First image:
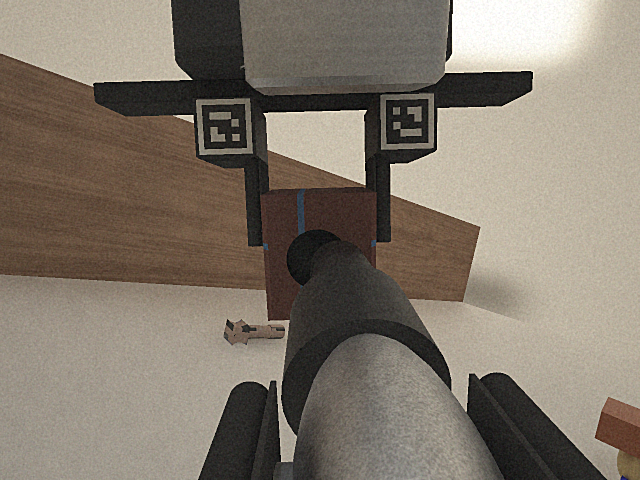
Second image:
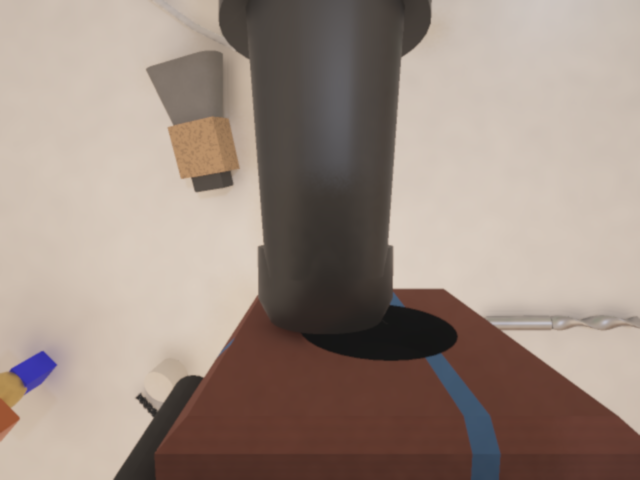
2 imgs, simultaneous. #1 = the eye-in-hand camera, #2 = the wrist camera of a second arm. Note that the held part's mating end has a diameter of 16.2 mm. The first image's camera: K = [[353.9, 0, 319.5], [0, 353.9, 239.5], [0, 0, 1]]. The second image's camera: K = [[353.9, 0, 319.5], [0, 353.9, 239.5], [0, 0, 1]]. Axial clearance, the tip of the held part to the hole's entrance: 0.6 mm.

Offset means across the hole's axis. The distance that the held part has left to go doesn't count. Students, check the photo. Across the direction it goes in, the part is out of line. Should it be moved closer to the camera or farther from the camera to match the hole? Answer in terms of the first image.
Closer

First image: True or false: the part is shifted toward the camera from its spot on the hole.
False

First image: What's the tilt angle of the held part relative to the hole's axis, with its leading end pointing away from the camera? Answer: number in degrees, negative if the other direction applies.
-4

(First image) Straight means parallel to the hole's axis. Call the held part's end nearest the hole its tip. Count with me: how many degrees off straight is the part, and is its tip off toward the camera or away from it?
4 degrees, toward the camera.

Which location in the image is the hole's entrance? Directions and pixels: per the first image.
x=317, y=259

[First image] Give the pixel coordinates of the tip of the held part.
x=338, y=264

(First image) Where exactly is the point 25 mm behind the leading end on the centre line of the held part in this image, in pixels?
x=346, y=301

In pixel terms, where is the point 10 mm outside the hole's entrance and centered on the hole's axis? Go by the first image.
x=317, y=269

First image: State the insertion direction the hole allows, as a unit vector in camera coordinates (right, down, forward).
[-0.02, -0.20, 0.98]

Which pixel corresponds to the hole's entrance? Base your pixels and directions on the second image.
x=375, y=326

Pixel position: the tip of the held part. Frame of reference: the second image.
x=325, y=317

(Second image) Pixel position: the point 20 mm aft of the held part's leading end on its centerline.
x=324, y=152

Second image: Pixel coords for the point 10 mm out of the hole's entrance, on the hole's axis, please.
x=377, y=242

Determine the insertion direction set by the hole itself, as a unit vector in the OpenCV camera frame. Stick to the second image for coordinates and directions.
[0.00, 0.99, 0.12]

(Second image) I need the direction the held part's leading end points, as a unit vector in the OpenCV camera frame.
[0.00, 1.00, 0.05]

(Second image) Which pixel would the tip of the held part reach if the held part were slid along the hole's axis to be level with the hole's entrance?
x=325, y=322

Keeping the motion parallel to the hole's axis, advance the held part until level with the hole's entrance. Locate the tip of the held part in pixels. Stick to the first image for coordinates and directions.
x=337, y=263

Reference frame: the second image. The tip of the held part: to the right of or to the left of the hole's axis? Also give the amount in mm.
6 mm left

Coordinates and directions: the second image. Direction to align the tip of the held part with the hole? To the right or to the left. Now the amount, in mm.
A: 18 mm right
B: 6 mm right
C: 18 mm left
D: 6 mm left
B

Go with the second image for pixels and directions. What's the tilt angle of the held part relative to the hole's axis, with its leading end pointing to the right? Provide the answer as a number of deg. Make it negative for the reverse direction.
1

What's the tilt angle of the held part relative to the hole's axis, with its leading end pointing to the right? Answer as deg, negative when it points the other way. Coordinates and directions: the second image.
1
